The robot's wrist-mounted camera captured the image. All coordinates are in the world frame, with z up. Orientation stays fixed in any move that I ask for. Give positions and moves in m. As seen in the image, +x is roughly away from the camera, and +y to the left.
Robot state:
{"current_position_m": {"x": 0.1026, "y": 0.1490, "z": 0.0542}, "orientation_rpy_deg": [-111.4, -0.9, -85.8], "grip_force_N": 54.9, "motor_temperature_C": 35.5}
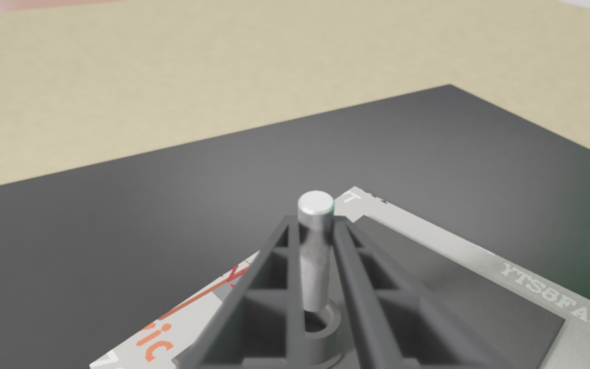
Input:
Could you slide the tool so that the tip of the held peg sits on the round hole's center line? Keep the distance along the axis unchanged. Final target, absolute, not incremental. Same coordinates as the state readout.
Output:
{"x": 0.1031, "y": 0.1491, "z": 0.0542}
